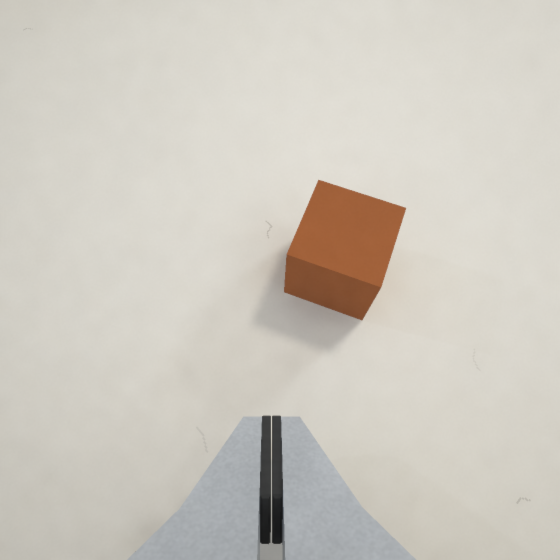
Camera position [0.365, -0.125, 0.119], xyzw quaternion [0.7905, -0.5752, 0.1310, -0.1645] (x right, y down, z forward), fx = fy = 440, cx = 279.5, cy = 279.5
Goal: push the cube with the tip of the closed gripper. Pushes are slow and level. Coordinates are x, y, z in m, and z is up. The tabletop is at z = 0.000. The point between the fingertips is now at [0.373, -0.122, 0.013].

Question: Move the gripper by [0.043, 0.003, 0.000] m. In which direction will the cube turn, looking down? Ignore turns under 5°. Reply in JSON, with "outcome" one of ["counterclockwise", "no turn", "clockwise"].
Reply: {"outcome": "clockwise"}

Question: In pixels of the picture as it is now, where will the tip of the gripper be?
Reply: [311, 271]

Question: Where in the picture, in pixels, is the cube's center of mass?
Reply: [341, 252]

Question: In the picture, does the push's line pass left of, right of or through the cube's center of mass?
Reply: Left of it
